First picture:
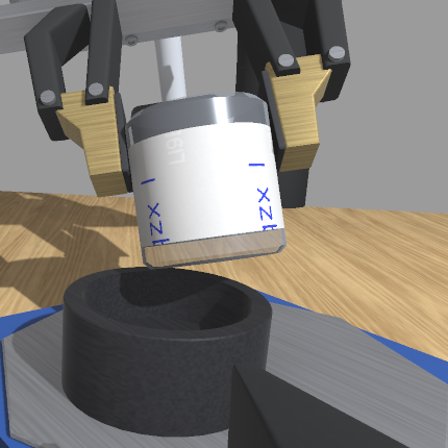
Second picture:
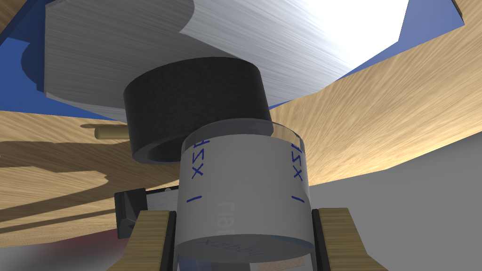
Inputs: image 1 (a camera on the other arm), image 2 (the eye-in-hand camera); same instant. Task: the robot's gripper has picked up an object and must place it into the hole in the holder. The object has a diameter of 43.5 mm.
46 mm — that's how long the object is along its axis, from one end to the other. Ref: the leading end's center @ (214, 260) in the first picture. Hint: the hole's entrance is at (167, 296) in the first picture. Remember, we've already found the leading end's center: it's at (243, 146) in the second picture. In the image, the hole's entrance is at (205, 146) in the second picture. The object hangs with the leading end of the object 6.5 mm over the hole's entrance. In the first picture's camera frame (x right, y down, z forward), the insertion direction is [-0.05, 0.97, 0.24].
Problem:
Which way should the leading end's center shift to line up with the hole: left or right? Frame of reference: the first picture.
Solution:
Left

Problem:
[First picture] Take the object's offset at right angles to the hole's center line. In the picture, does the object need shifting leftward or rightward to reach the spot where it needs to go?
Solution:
It needs shifting leftward.

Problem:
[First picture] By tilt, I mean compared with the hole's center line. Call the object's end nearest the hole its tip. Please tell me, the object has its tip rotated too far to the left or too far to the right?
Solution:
Too far to the right.

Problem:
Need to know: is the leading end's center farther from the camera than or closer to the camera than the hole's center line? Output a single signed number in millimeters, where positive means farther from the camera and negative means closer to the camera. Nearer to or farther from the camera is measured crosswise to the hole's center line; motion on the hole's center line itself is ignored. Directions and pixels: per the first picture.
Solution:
18

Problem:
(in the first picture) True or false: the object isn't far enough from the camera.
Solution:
False

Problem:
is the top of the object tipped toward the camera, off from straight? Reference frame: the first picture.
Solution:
no
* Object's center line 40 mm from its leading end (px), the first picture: (196, 131)
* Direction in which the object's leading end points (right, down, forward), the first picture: [0.13, 0.99, -0.03]
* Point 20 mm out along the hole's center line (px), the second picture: (214, 195)
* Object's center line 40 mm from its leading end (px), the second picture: (244, 261)
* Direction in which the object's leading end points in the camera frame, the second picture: [-0.01, -0.88, 0.48]
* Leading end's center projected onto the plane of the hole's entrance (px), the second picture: (239, 129)
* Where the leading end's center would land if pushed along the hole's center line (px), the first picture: (212, 280)
